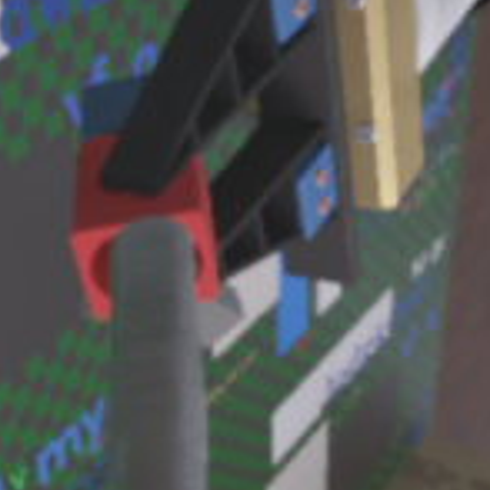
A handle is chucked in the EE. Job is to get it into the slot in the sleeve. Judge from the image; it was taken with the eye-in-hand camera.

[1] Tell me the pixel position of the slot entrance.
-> (146, 267)
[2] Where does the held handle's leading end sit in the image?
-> (151, 231)
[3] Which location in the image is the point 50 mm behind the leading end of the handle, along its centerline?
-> (156, 427)
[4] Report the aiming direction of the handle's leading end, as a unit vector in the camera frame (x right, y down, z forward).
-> [-0.01, -0.65, 0.76]
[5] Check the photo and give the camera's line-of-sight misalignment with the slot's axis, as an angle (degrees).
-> 34.9°
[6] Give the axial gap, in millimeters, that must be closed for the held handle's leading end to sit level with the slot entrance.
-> 12.5 mm
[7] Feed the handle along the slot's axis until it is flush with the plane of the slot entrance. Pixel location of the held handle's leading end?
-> (150, 193)
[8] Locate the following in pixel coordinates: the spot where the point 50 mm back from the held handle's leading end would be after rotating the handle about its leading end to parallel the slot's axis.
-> (156, 427)
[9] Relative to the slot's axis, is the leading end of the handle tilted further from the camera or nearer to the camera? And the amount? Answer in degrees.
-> 0.0°
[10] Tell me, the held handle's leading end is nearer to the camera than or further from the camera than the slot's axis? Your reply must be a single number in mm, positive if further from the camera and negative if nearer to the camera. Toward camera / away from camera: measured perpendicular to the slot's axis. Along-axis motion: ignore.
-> -16.3
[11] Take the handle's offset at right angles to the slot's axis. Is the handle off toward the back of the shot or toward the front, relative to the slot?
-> Toward the front
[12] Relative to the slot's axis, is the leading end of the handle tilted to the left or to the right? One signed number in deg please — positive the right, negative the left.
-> 0.0
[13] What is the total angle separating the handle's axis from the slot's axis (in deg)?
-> 0.0°
